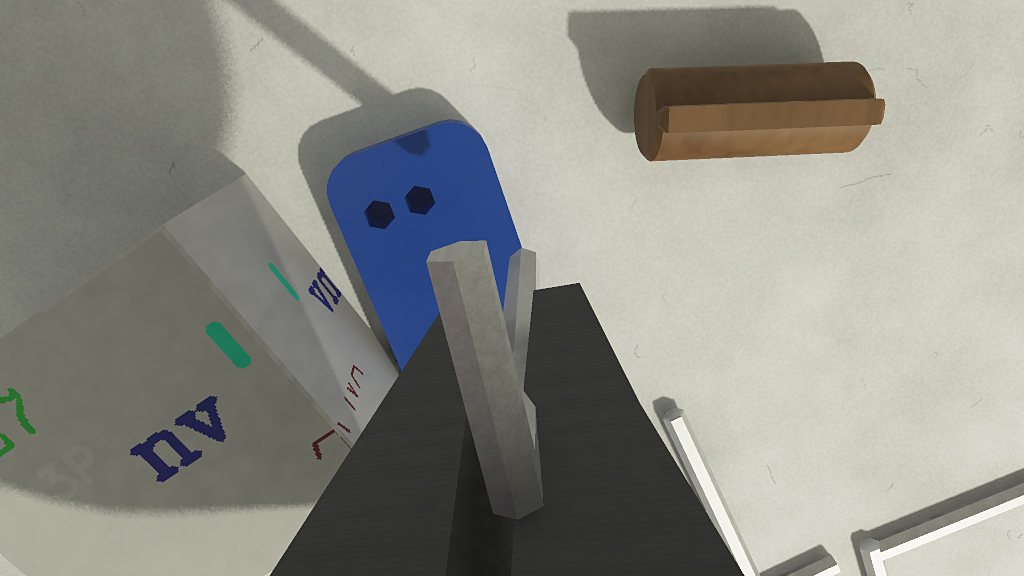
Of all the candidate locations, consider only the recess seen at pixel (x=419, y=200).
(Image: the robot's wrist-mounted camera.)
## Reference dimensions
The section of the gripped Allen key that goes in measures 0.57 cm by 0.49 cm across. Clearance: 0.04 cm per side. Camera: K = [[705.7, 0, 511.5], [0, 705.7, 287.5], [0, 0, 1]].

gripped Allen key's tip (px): (524, 261)
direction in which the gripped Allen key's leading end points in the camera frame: [0.03, -0.35, 0.94]

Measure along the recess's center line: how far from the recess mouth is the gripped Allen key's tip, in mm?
Hard to tell from nearly end-on: probably 14 to 30 mm. A side view would settle it.
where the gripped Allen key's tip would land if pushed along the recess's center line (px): (511, 231)

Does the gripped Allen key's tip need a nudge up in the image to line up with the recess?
yes

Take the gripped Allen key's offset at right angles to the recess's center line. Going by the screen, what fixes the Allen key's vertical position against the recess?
Bring it higher

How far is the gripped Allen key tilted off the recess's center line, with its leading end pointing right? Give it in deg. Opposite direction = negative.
8

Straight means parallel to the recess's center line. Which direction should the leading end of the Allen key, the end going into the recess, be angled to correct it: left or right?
left

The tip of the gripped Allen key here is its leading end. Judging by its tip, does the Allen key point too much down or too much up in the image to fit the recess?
up

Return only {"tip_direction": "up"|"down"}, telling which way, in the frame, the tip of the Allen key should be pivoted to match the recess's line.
{"tip_direction": "down"}

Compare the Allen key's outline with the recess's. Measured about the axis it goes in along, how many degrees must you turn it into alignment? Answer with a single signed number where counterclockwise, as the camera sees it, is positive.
+7 degrees

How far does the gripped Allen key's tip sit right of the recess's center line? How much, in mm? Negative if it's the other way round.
19.2
